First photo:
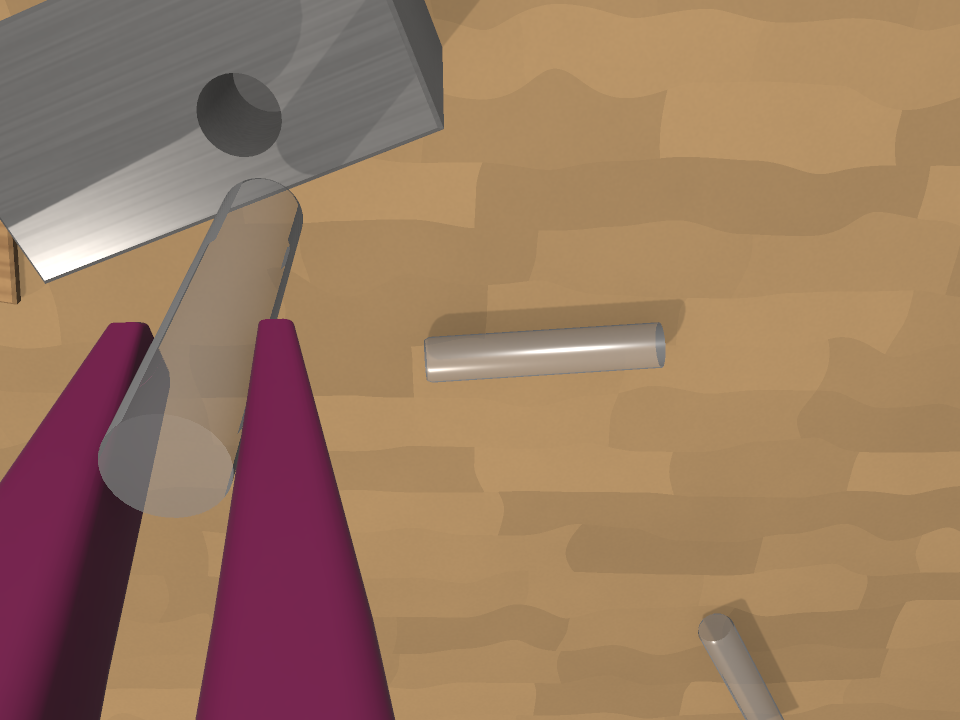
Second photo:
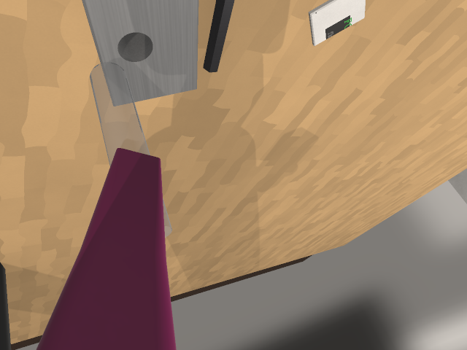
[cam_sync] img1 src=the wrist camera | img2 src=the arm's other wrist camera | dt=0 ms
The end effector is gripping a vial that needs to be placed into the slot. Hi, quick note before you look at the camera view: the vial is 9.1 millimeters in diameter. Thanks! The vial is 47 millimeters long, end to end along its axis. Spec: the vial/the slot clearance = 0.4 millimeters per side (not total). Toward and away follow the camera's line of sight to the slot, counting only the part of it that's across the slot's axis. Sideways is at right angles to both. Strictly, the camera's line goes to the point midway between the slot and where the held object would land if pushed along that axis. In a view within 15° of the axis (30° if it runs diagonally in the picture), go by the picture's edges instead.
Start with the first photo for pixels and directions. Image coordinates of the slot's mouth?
(239, 116)
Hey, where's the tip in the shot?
(263, 213)
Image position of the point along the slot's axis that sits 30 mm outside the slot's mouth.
(173, 205)
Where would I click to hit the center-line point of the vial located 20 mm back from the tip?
(233, 291)
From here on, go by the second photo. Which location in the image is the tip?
(107, 74)
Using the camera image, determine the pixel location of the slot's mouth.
(135, 47)
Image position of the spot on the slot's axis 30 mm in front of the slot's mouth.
(165, 127)
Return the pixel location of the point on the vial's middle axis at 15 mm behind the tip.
(119, 117)
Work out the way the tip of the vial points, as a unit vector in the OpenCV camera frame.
[-0.35, -0.83, 0.43]
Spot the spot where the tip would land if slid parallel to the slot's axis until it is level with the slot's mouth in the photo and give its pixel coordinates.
(101, 53)
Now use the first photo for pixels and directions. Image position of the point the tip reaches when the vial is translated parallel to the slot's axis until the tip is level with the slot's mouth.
(275, 188)
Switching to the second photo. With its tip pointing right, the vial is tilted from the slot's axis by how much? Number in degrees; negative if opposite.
2
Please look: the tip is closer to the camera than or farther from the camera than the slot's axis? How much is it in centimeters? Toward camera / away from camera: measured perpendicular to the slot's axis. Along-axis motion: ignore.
0.1 cm closer
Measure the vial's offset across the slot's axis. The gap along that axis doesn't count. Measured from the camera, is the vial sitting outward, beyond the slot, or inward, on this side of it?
Inward
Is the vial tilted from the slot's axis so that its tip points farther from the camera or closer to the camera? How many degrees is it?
1 degree closer
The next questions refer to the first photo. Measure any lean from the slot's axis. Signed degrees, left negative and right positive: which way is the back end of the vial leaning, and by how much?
+2°
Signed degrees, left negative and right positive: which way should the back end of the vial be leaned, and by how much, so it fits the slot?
-2°
